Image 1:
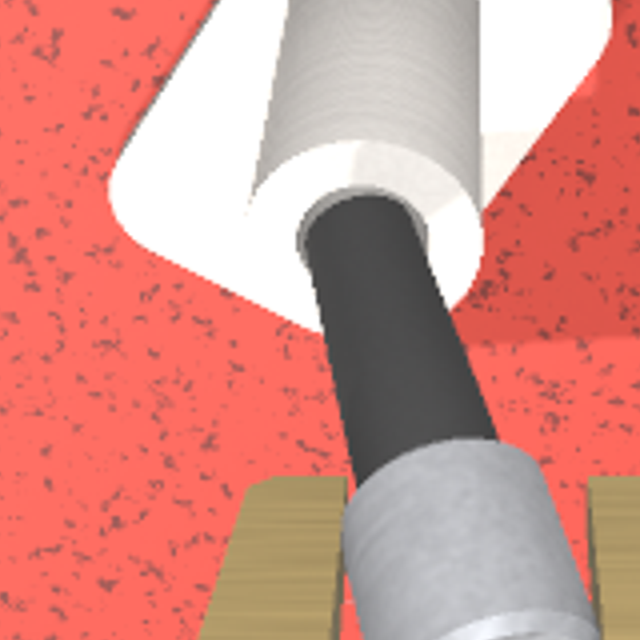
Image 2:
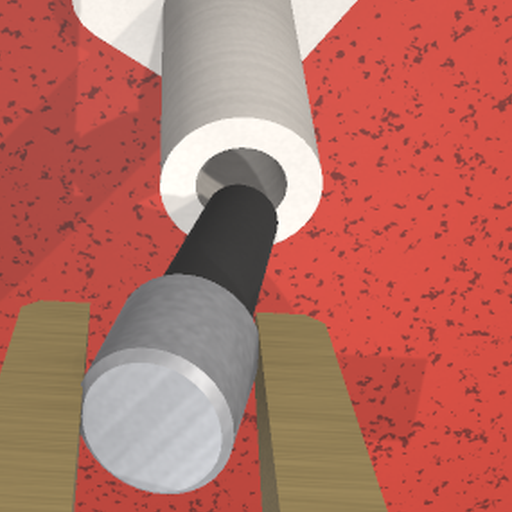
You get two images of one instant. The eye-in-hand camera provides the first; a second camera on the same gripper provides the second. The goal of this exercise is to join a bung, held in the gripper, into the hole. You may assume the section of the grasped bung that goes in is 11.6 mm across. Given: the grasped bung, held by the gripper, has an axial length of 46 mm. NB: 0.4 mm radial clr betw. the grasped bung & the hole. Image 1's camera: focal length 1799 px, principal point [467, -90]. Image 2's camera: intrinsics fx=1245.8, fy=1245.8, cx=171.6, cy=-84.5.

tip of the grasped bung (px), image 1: [359, 235]
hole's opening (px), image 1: [363, 242]
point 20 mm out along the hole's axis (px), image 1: [350, 385]
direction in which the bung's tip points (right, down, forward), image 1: [-0.26, -0.56, 0.79]
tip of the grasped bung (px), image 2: [241, 218]
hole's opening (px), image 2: [241, 185]
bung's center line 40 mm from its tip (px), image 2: [165, 393]
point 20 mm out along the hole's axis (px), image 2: [249, 288]
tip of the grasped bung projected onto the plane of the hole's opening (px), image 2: [240, 203]
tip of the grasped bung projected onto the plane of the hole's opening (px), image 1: [361, 215]
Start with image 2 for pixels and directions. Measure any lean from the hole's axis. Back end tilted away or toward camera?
toward
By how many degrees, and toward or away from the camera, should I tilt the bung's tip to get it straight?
12.7 degrees, toward the camera.
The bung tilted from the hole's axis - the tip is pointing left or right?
right
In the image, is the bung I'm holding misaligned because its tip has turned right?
Yes
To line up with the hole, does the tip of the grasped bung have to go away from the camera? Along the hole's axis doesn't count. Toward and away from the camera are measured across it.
no
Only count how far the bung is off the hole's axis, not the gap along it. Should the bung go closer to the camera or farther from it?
Closer
